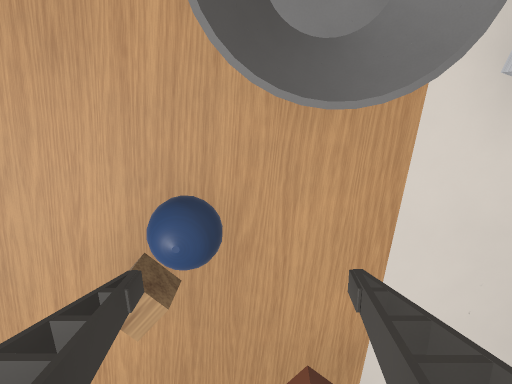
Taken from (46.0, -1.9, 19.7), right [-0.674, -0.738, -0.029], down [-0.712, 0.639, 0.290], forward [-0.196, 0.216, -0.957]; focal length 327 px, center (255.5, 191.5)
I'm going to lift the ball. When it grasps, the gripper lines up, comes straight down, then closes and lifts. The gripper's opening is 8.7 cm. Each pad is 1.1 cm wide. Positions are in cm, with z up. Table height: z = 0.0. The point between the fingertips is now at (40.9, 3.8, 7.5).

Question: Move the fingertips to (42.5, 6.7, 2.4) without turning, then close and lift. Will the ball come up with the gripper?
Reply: Yes.

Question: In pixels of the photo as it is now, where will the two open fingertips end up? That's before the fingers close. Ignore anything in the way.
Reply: (121, 243) and (270, 242)
